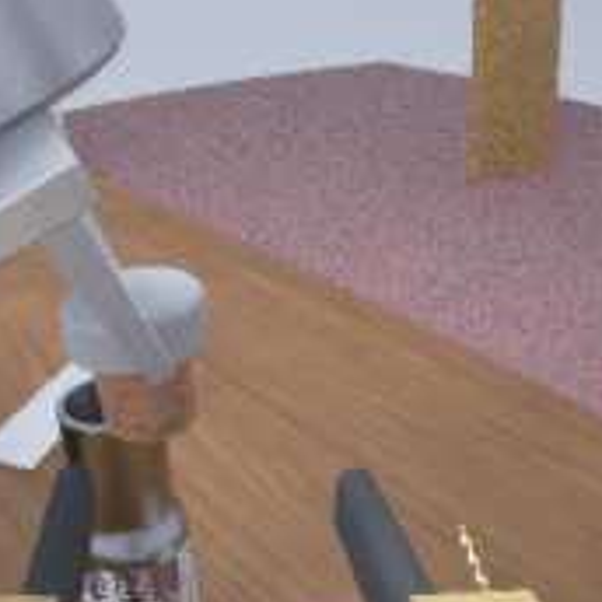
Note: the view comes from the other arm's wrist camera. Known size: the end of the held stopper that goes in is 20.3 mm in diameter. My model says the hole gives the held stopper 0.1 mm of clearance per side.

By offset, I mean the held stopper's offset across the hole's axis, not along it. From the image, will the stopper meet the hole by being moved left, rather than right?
Yes
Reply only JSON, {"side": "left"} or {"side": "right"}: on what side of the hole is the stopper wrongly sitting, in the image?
{"side": "right"}
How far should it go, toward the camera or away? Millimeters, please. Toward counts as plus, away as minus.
-12 mm
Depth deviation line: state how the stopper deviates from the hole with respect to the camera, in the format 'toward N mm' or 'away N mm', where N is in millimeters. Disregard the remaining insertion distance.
toward 12 mm
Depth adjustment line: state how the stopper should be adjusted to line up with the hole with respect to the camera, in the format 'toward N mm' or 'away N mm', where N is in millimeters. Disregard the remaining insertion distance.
away 12 mm
